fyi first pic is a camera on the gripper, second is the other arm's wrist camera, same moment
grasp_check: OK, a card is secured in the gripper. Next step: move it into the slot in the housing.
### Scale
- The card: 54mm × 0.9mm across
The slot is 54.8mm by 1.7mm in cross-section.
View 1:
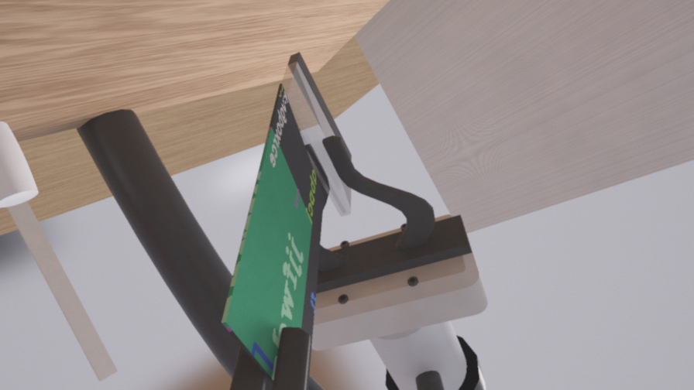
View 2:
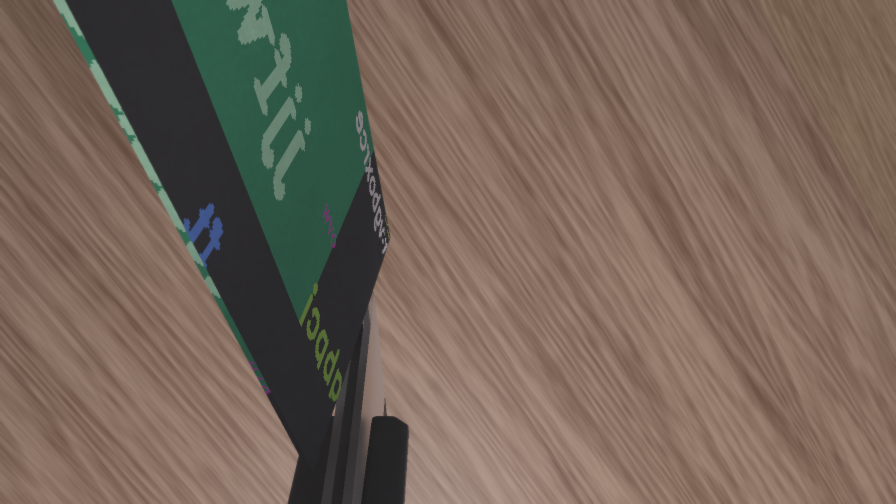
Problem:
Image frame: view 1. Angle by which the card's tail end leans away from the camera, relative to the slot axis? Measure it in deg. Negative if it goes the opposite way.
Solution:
8
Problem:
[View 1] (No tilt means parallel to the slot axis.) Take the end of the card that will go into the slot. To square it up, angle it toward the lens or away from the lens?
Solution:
Away from the lens
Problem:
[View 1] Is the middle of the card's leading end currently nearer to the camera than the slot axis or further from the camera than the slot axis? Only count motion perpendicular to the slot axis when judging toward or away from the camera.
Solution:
Nearer
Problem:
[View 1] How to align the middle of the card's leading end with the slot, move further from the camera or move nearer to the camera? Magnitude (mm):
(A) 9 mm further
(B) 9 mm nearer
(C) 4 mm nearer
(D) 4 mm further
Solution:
A
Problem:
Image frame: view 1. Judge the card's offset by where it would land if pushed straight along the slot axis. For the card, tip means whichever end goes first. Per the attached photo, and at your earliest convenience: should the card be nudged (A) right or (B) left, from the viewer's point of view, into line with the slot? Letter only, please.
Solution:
A
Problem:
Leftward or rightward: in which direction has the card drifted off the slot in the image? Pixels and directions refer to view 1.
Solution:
Leftward
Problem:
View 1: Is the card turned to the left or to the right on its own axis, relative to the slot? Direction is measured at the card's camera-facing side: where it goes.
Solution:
Right
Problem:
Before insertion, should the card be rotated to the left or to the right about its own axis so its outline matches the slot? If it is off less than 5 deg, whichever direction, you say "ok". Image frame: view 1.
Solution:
Left
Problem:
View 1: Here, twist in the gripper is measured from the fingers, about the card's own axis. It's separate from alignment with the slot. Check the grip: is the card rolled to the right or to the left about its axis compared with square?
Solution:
Left
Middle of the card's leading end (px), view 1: (304, 146)
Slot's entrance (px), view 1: (316, 162)
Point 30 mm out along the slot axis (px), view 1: (310, 210)
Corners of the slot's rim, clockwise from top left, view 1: (281, 105), (285, 103), (345, 211), (342, 212)
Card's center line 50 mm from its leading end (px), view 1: (288, 256)
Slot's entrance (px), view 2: (350, 396)
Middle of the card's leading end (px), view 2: (356, 335)
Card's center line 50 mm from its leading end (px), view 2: (288, 103)
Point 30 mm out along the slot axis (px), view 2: (329, 267)
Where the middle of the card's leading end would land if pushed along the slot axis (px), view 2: (358, 352)
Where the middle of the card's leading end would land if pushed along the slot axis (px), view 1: (305, 140)
